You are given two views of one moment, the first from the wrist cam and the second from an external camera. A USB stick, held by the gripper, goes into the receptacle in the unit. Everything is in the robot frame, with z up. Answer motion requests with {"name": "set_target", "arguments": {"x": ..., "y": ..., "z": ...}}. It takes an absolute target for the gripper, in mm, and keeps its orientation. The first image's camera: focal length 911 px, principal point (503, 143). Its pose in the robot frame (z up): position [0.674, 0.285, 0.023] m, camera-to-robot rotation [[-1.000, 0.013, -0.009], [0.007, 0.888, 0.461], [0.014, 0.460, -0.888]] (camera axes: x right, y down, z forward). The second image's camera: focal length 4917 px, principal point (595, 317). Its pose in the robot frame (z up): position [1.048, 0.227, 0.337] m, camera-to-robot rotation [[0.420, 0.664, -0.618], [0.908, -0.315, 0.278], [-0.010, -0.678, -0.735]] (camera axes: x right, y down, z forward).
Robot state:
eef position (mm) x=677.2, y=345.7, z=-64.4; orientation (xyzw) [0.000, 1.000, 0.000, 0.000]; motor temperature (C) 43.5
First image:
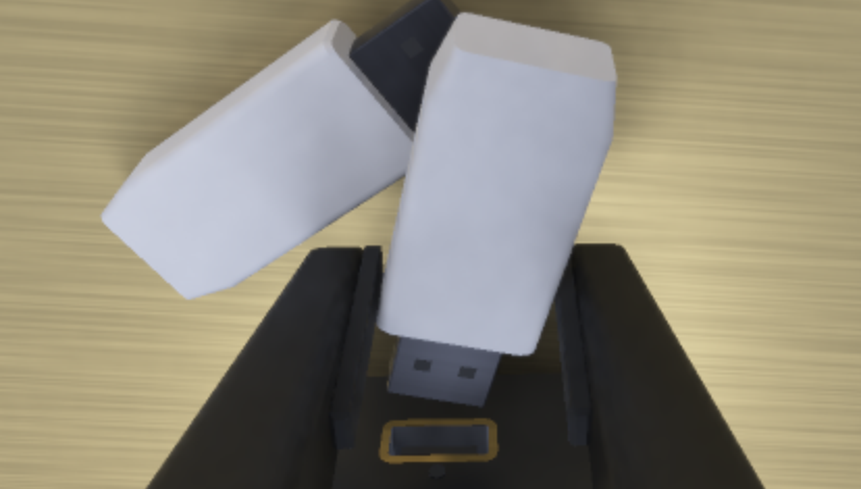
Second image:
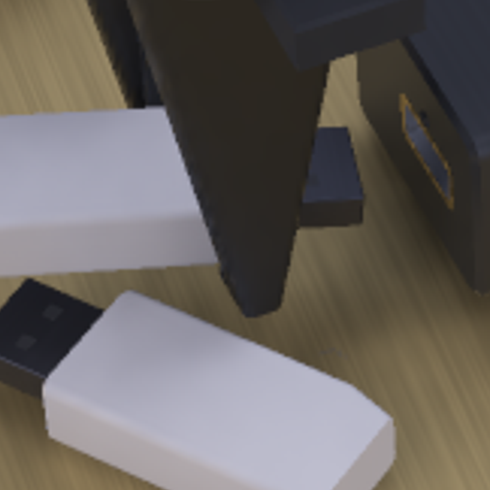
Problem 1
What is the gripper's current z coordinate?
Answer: -64.4 mm
